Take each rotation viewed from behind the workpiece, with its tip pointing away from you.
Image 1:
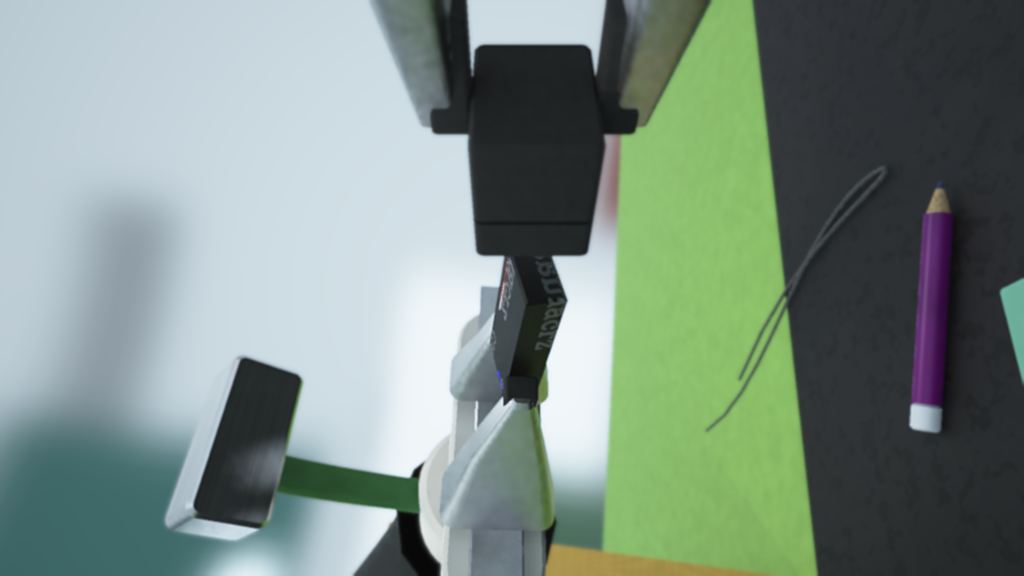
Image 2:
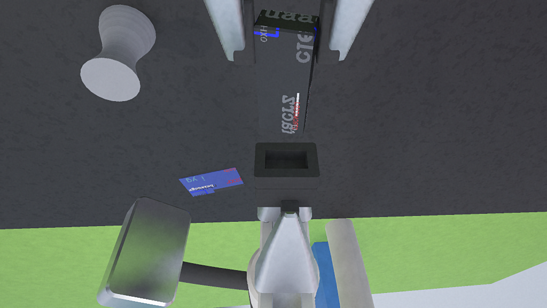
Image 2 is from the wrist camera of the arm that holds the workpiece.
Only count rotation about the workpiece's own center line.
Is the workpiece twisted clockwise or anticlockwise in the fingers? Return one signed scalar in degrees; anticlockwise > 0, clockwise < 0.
-14
